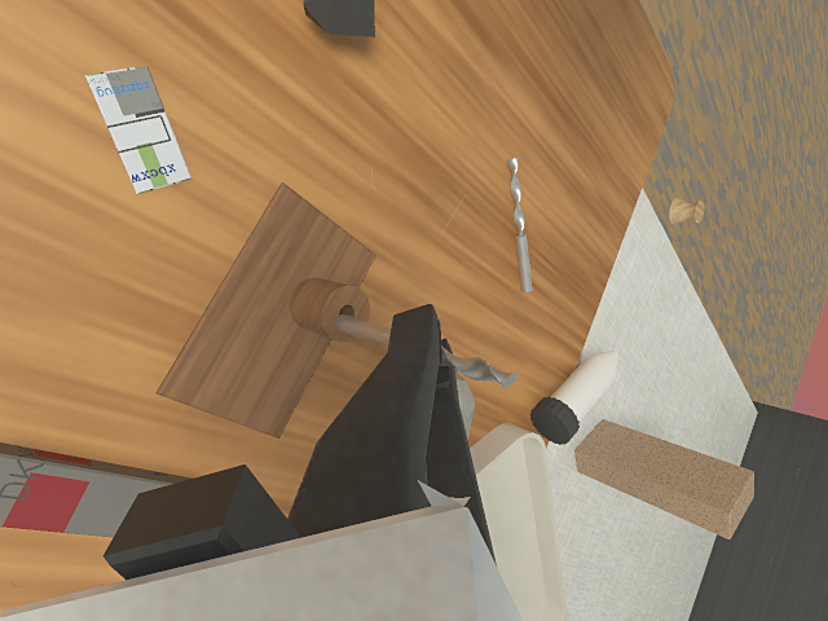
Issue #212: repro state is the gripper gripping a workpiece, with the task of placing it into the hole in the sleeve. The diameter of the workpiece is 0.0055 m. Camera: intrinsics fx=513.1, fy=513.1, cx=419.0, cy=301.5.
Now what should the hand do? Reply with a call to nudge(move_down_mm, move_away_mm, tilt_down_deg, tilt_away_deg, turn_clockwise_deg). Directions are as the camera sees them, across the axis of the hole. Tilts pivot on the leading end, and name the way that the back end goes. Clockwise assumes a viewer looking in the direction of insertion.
nudge(-3.1, 2.0, 0, -2, 0)
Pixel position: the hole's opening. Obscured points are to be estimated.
x=347, y=313
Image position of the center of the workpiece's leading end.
x=341, y=322
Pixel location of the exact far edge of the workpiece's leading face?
x=346, y=323
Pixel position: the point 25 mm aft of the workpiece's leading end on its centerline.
x=392, y=339
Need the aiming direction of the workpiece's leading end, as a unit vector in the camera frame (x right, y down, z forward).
[-0.68, -0.17, 0.71]
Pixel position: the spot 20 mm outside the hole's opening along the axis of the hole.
x=385, y=325
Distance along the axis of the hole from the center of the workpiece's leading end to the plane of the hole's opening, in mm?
1.3 mm
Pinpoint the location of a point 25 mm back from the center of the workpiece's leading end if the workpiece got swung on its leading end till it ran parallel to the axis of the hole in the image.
x=390, y=338
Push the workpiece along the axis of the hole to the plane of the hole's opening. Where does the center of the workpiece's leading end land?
x=338, y=321
